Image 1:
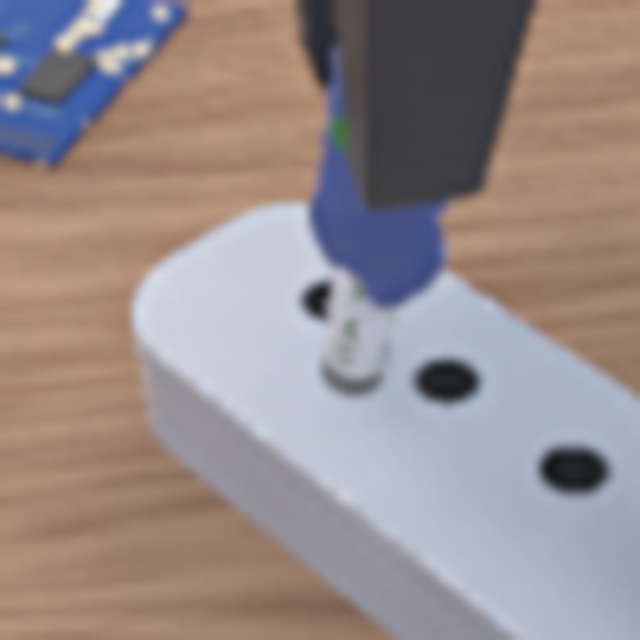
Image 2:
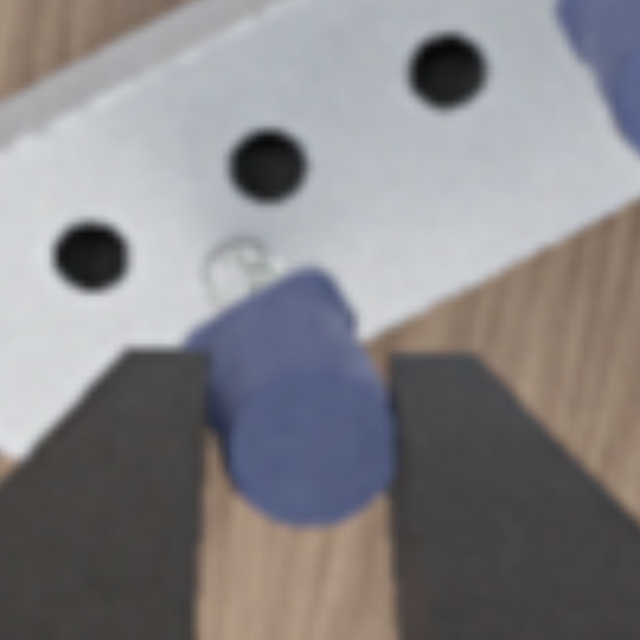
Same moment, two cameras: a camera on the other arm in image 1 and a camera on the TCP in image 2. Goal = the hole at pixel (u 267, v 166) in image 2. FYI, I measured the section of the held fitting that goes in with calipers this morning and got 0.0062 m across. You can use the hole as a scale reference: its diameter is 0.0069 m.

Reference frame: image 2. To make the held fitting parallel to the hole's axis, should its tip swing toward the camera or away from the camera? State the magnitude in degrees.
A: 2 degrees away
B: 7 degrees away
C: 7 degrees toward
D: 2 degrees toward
C
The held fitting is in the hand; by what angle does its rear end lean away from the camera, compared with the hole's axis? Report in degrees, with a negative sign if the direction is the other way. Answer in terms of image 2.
-7
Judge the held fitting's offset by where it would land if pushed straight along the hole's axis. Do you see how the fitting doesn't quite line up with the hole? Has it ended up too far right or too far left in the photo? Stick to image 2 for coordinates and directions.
It's ended up too far left.
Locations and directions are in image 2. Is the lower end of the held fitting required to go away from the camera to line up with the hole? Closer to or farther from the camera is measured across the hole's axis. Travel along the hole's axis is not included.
no
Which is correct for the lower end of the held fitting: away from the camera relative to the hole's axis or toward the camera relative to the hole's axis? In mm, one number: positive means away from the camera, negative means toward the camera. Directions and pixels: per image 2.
9.1
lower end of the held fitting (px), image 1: (351, 377)
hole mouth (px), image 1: (447, 380)
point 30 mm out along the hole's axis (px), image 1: (450, 137)
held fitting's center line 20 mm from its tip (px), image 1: (376, 233)
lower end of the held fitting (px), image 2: (238, 271)
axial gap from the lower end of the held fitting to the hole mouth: 0.6 mm
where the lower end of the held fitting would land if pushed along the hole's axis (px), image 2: (238, 268)
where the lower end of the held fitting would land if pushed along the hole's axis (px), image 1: (351, 382)
